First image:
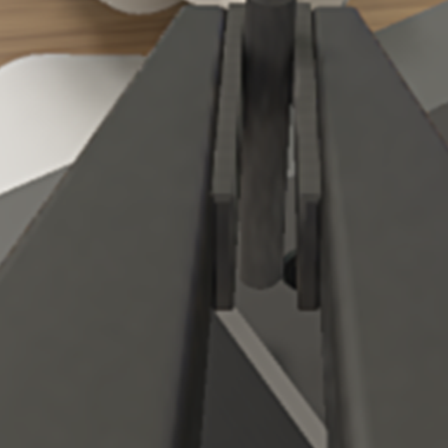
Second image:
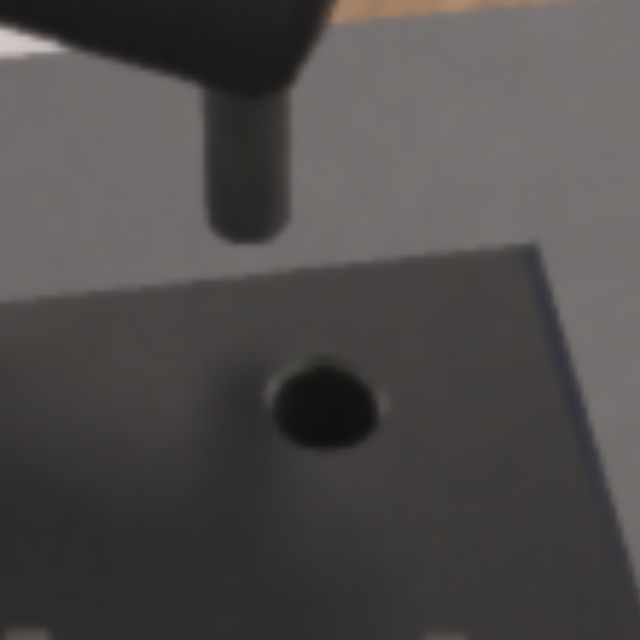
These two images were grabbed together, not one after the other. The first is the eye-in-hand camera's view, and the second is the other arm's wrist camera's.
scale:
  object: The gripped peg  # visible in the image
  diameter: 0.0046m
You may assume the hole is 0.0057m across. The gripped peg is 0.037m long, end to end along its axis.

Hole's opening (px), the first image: [308, 268]
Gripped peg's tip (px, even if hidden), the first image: [260, 275]
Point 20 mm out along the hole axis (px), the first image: [305, 131]
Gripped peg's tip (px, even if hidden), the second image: [248, 217]
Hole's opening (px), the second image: [325, 403]
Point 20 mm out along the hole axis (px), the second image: [342, 147]
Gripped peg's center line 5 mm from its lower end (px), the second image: [247, 158]
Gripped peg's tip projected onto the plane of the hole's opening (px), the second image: [245, 300]
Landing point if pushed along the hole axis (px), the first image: [262, 319]
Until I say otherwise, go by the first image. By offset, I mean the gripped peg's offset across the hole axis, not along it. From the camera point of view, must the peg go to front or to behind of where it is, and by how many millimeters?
To behind, 6 mm
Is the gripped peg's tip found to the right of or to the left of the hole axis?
Left
